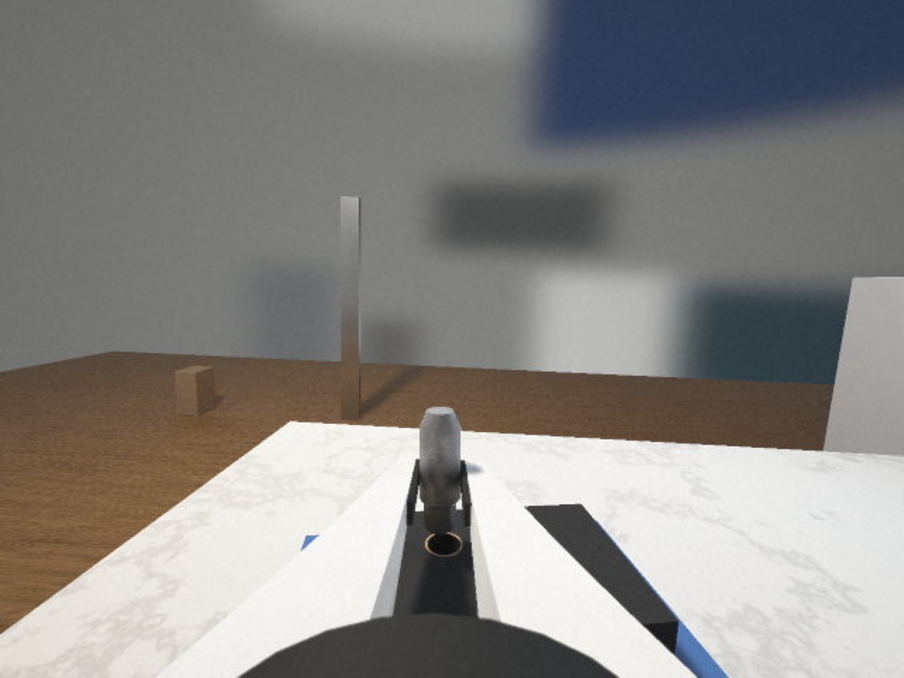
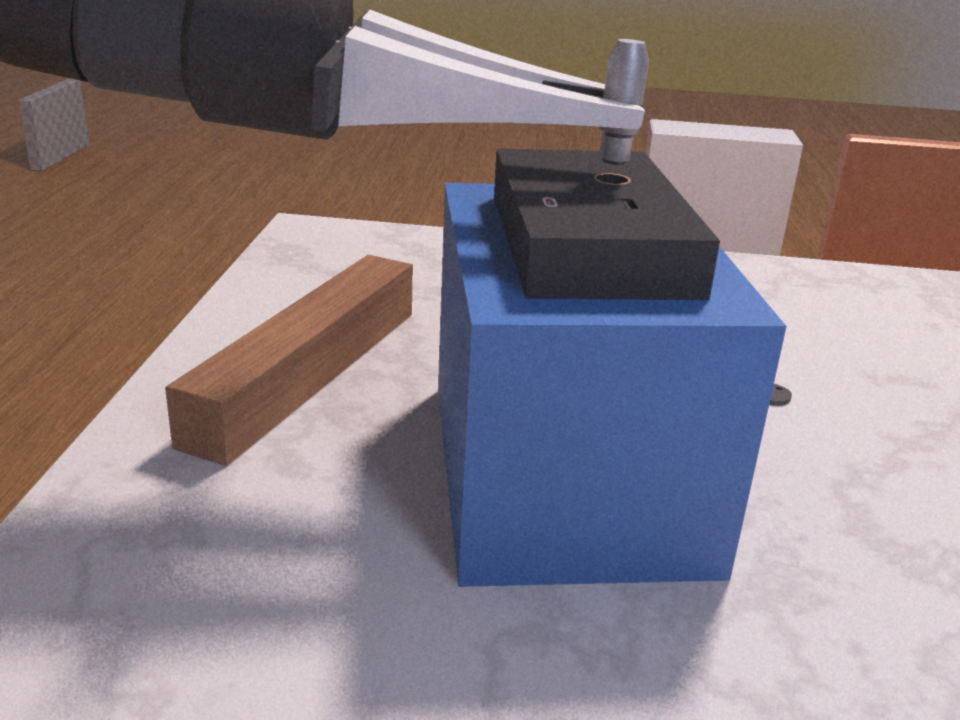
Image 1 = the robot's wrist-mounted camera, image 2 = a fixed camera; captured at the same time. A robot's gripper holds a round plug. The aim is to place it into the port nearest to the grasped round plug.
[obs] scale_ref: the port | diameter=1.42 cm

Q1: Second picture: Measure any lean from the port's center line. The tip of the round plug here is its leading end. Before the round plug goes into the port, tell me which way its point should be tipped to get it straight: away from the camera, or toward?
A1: Away
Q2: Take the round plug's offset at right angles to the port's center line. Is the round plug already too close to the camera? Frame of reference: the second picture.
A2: No
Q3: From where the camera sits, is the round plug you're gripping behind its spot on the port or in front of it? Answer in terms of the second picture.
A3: Behind
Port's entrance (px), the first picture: (443, 543)
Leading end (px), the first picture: (440, 528)
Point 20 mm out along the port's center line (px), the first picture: (445, 499)
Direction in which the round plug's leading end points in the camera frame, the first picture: [0.00, 0.99, 0.11]
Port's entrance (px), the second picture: (612, 178)
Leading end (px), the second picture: (613, 162)
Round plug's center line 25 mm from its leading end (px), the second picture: (622, 104)
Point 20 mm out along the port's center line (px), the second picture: (617, 133)
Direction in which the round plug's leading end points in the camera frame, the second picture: [-0.08, 0.89, 0.44]
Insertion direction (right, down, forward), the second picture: [-0.05, 0.88, 0.47]
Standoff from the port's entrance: 7.0 mm
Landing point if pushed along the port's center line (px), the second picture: (611, 177)
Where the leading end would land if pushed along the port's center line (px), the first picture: (439, 543)
